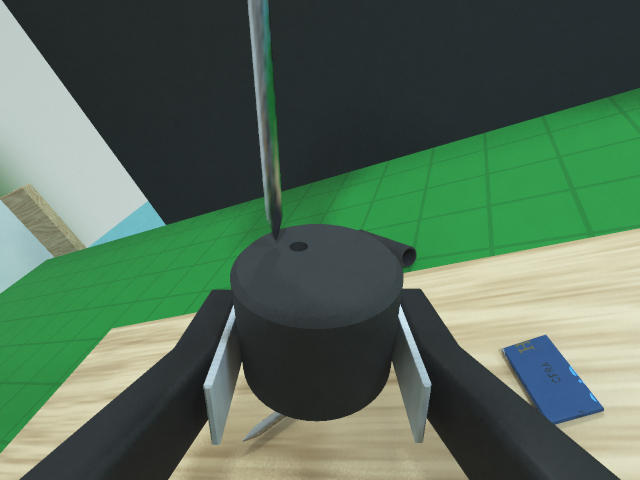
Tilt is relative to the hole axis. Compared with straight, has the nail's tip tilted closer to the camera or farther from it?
Closer to the camera.
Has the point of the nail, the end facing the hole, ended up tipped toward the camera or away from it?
Toward the camera
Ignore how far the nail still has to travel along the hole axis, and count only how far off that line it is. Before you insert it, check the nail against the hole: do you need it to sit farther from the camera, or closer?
Closer
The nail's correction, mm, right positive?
5.5 mm
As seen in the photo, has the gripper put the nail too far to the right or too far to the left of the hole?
It has put it too far to the left.
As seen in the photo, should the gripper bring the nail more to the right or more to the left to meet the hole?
It should bring it more to the right.
